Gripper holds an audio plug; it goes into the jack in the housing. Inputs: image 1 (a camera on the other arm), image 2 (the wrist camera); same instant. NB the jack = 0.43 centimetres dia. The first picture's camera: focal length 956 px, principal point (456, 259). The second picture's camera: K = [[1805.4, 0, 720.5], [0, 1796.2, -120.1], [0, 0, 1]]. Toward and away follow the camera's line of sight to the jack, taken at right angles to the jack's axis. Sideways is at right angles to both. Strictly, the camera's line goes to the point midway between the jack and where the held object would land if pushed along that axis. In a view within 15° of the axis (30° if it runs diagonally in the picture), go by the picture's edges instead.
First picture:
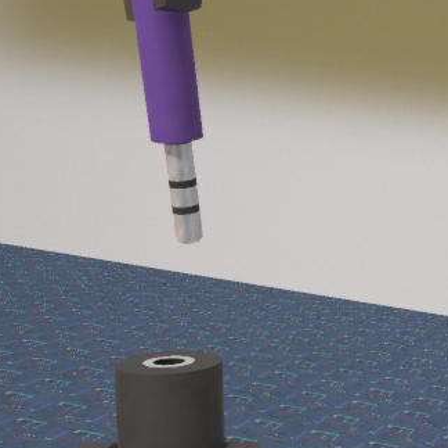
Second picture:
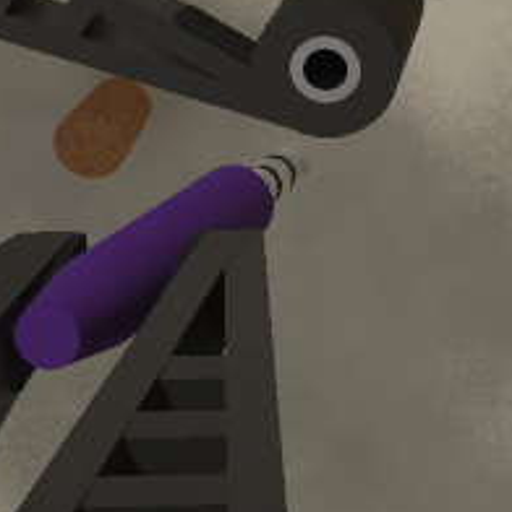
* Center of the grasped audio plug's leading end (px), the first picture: (190, 241)
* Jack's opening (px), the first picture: (169, 361)
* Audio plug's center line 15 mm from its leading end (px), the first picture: (176, 130)
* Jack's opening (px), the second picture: (325, 69)
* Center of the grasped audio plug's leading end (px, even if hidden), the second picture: (292, 163)
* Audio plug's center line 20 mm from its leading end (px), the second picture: (205, 224)
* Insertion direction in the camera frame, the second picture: [-0.06, -0.22, 0.97]
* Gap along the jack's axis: 1.62 cm
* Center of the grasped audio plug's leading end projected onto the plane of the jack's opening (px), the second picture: (321, 101)
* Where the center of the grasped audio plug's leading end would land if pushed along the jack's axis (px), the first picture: (193, 359)
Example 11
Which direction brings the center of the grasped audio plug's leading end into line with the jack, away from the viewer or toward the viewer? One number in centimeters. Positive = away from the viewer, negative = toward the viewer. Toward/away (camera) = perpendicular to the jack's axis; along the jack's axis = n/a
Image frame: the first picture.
-0.05
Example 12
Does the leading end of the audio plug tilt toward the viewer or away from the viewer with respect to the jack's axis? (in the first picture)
Away
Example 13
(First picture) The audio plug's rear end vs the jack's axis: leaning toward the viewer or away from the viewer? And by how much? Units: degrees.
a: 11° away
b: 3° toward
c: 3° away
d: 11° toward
d
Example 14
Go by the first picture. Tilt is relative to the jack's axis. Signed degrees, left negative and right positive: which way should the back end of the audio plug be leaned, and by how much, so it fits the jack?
+5°
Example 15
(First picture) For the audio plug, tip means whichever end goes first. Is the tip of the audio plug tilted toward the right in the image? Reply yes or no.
yes
